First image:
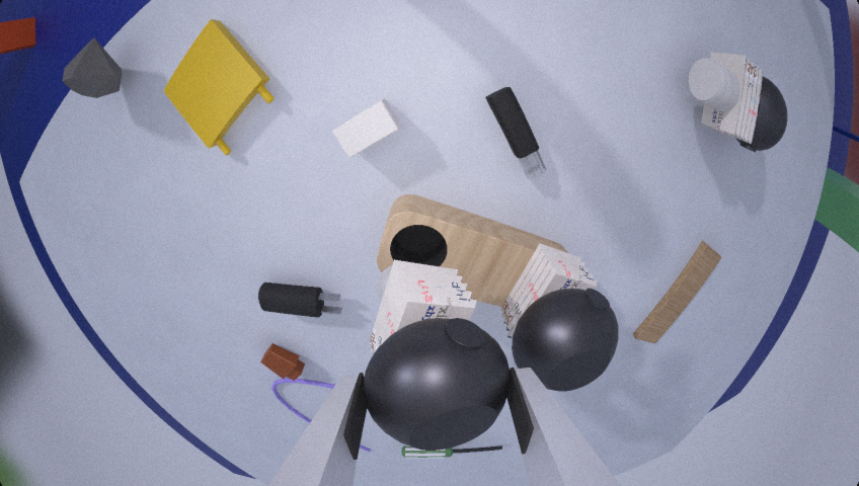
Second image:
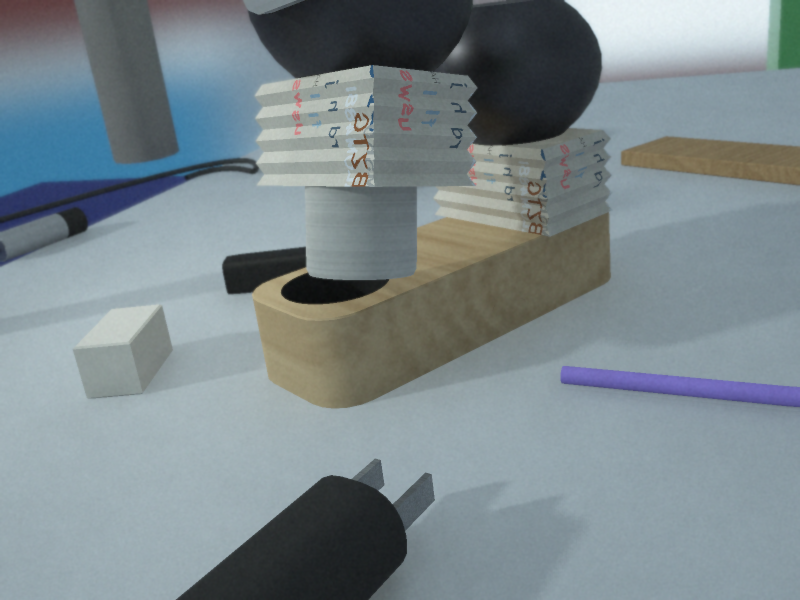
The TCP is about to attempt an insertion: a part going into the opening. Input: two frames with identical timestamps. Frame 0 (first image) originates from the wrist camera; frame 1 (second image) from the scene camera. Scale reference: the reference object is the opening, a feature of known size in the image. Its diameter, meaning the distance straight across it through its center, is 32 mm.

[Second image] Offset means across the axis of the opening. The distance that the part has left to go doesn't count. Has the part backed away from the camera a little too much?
No
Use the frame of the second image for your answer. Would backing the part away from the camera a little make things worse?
No
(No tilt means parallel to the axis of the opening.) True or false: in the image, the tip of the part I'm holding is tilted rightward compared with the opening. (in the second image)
False
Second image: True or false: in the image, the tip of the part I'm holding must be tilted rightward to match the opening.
True
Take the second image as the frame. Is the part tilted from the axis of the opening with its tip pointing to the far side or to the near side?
near side
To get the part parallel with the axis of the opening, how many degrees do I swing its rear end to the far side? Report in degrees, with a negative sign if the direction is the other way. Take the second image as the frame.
-12.1
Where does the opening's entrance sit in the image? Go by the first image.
(418, 250)
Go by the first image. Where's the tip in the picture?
(402, 283)
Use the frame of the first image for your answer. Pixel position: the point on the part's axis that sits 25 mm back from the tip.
(411, 311)
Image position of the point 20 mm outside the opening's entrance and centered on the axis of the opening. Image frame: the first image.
(417, 270)
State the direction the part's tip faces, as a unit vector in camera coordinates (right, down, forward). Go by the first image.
[-0.26, -0.46, 0.85]
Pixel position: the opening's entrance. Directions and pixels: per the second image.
(335, 283)
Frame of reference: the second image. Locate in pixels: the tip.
(361, 273)
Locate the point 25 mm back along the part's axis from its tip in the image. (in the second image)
(361, 179)
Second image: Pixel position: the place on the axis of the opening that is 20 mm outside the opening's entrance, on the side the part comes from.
(324, 217)
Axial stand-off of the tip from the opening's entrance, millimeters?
8 mm
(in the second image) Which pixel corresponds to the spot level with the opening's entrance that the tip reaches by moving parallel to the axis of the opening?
(365, 300)
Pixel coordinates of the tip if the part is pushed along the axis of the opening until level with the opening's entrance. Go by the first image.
(403, 274)
